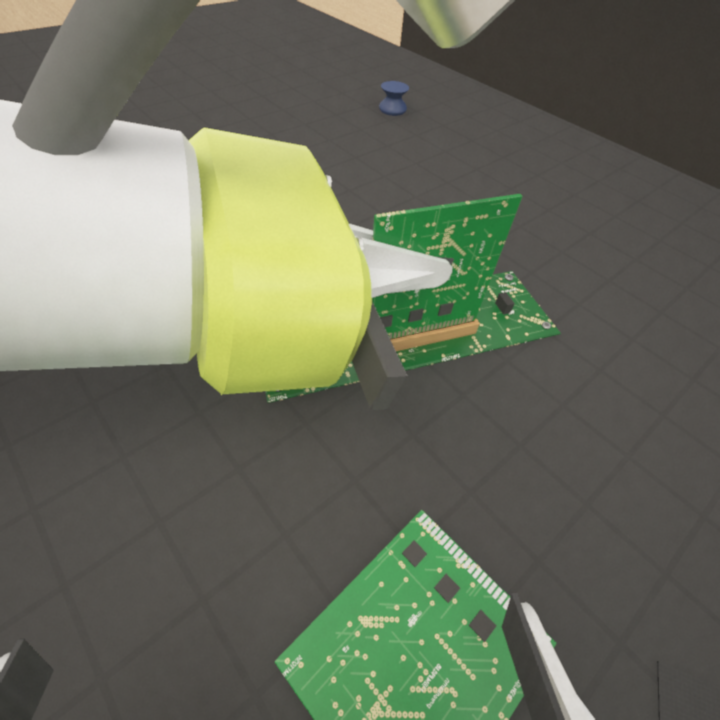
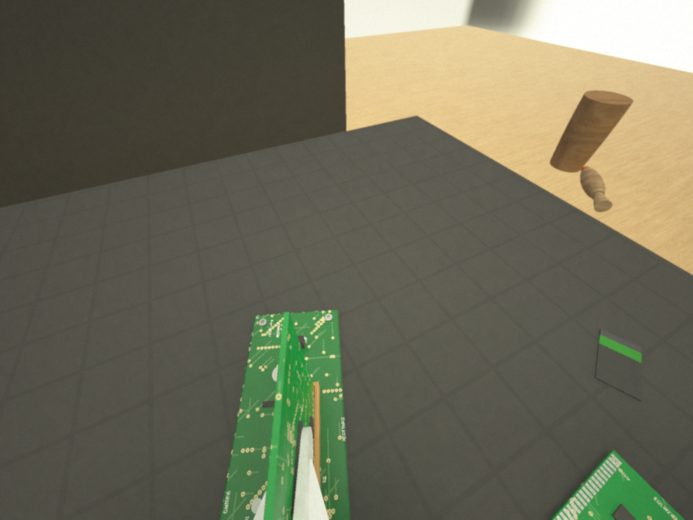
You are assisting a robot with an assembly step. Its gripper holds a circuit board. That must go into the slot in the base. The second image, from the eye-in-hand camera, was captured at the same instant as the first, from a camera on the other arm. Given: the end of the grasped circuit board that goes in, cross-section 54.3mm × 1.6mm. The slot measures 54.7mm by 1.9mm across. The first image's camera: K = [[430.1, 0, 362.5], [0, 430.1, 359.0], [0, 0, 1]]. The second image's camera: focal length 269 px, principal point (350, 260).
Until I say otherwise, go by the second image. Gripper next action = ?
It's lined up and straight, so slide it straight in.
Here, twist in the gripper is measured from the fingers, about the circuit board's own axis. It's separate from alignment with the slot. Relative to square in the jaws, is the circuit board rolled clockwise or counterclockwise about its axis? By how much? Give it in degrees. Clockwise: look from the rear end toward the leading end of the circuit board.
0.0°
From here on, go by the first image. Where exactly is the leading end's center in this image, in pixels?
(420, 331)
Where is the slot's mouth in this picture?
(420, 331)
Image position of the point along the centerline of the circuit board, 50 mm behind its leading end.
(443, 239)
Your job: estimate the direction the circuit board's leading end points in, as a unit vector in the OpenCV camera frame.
[-0.05, 0.61, 0.79]
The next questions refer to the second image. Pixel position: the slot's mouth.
(311, 461)
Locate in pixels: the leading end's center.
(311, 461)
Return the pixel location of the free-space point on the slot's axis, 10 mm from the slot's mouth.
(308, 458)
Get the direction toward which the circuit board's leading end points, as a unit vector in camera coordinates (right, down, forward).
[0.00, 0.66, 0.75]
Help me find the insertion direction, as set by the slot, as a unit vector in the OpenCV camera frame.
[0.01, 0.66, 0.75]
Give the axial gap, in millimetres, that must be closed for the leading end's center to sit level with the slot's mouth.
0.3 mm
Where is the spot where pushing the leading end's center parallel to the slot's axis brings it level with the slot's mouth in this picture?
(311, 461)
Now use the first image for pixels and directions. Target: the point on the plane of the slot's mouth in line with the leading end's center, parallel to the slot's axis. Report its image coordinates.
(420, 331)
